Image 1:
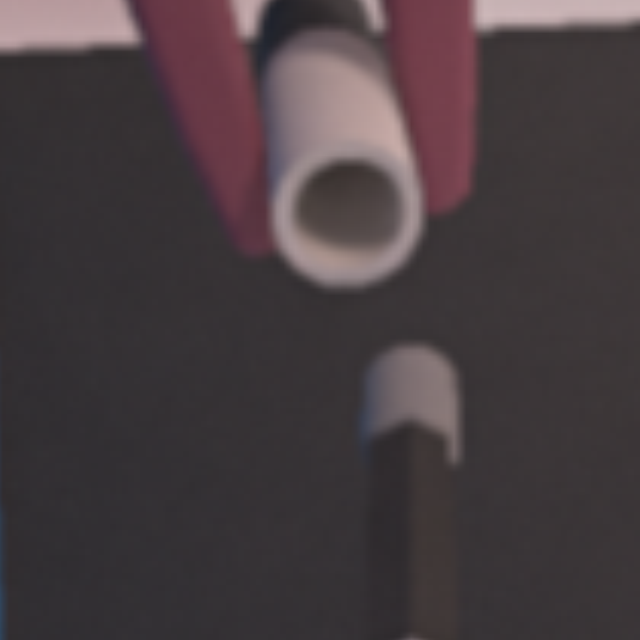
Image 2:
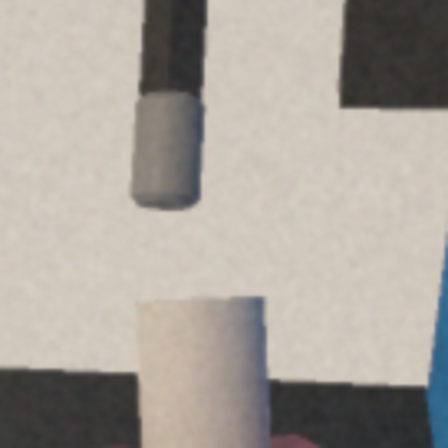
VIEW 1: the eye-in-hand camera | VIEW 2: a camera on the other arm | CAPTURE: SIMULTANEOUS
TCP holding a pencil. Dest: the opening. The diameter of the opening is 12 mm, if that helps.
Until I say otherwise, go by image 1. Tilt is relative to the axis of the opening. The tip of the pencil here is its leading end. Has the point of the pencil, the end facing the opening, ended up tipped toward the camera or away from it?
Toward the camera
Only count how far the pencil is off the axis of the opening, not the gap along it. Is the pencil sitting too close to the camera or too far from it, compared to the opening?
Too far
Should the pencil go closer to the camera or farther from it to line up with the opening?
Closer
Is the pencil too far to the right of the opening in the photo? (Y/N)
Y
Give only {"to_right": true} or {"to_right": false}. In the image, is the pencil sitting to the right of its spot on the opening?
{"to_right": true}
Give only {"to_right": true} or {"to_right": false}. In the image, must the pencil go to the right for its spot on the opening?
{"to_right": false}
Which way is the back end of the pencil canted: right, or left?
It's canted left.
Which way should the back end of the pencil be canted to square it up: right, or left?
It should be canted right.
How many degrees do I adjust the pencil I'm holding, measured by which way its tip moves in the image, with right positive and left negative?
-6°
